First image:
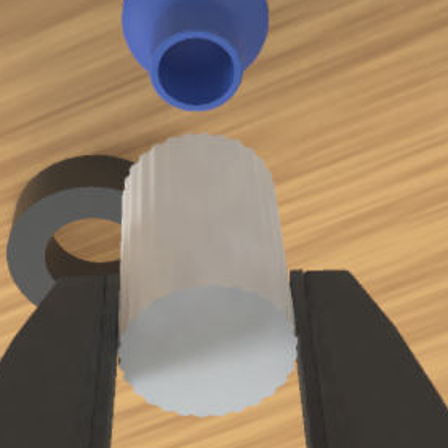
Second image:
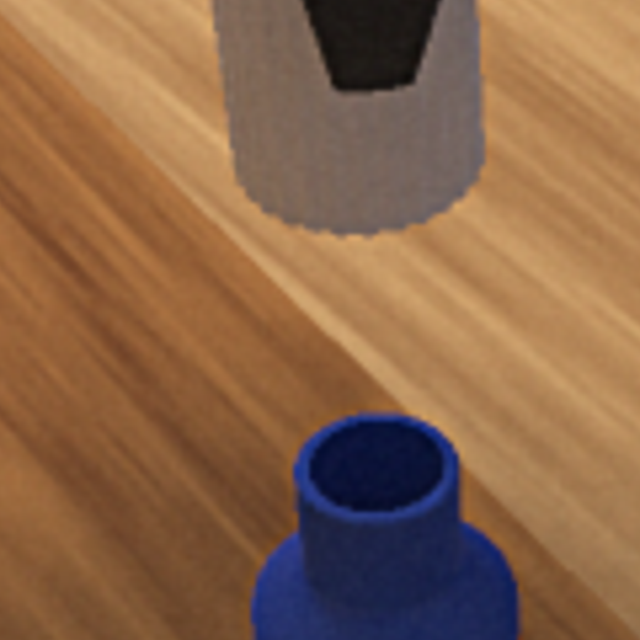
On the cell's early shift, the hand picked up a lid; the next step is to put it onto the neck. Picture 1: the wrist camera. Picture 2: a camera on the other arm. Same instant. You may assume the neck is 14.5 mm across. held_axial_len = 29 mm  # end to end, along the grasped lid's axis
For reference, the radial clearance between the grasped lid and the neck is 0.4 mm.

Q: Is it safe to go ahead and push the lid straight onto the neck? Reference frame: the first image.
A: Yes. It's lined up and straight, so slide it straight on.
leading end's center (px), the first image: [199, 196]
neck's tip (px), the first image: [196, 72]
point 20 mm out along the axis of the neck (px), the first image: [197, 140]
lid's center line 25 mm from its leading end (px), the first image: [207, 328]
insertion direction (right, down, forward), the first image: [-0.06, -0.53, 0.84]
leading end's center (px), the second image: [359, 155]
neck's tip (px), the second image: [377, 465]
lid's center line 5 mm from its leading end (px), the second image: [354, 104]
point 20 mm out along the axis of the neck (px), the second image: [366, 289]
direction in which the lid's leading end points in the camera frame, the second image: [-0.03, 0.69, 0.72]
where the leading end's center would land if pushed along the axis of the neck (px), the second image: [378, 467]
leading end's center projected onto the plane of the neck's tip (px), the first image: [197, 71]
